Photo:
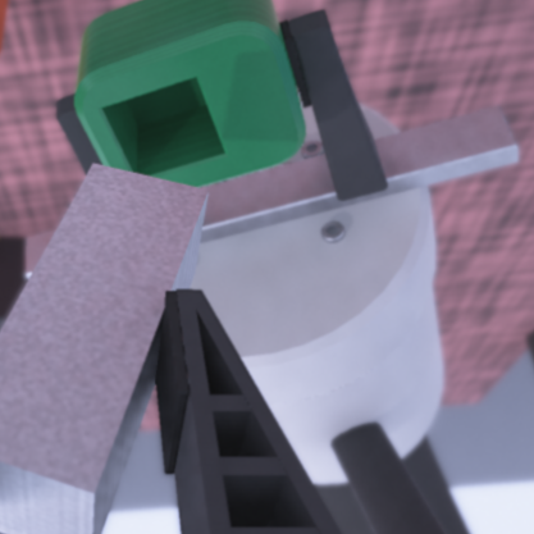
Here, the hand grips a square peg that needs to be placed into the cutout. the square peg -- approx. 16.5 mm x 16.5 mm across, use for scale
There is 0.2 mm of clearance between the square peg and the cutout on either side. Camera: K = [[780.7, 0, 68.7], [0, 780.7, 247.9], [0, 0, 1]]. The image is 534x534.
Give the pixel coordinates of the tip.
[145, 220]

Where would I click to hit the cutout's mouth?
[164, 132]

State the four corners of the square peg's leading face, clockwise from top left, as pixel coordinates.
[93, 163], [208, 190], [195, 273], [90, 246]

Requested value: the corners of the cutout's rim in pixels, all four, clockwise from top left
[101, 109], [196, 78], [225, 154], [136, 181]

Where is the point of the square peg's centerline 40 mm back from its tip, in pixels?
[43, 450]

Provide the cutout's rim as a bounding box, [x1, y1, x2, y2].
[101, 78, 225, 181]

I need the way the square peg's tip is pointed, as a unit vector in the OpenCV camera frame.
[0.35, -0.66, 0.66]

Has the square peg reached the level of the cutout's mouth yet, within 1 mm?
no

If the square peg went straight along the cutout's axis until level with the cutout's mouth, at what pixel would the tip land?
[146, 109]

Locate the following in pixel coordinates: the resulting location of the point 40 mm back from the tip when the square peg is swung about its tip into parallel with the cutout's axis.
[144, 468]

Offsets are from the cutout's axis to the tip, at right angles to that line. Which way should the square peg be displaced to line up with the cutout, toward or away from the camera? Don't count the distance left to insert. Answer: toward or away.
away

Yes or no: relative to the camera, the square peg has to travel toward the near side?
No

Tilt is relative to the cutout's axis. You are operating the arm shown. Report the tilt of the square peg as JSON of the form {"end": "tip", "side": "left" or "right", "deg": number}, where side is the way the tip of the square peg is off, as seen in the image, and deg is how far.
{"end": "tip", "side": "right", "deg": 16.3}

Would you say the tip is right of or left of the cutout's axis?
left

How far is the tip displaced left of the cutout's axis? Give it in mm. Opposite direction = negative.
3.1

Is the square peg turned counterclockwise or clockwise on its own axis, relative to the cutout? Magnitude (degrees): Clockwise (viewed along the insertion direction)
clockwise, 24.3°

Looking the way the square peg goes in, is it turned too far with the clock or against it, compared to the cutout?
With it
